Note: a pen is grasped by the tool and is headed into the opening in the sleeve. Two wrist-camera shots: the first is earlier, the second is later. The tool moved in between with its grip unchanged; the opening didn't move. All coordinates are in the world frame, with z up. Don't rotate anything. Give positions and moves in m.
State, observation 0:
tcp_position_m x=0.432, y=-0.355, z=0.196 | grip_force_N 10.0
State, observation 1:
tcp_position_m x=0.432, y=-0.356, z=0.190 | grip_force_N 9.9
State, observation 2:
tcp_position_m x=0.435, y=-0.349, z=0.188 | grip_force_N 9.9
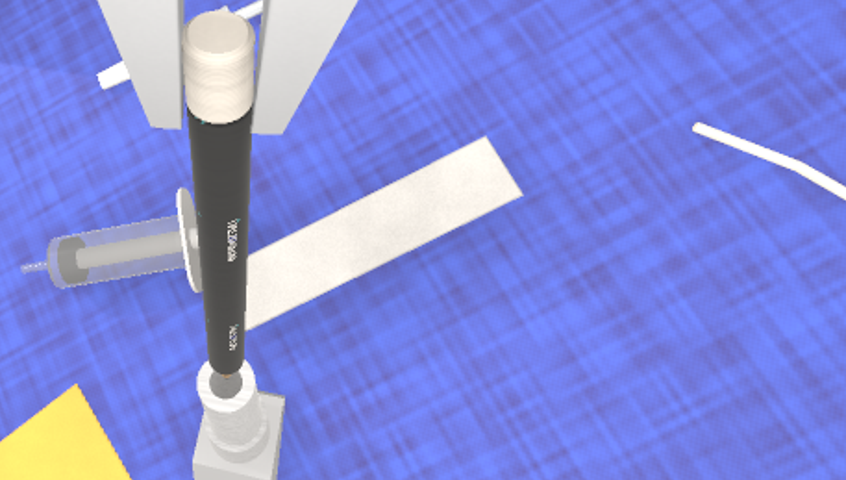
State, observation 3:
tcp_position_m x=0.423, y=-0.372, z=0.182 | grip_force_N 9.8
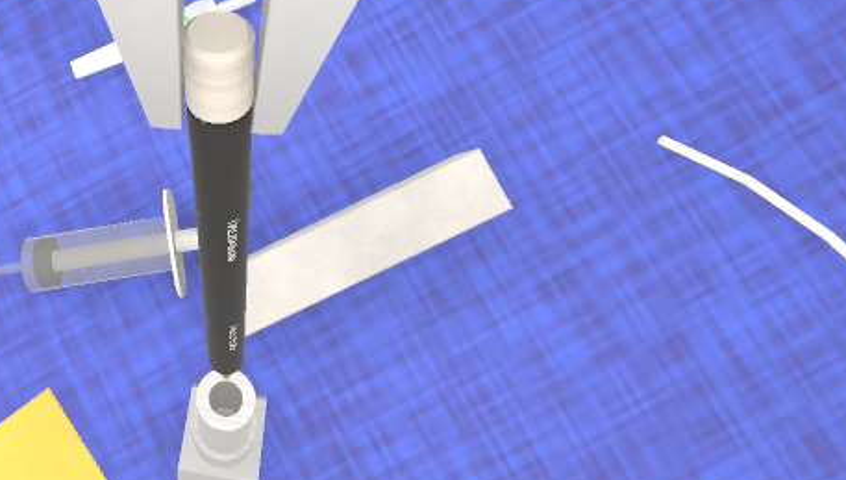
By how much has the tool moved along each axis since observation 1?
x=-0.009, y=-0.016, z=-0.008
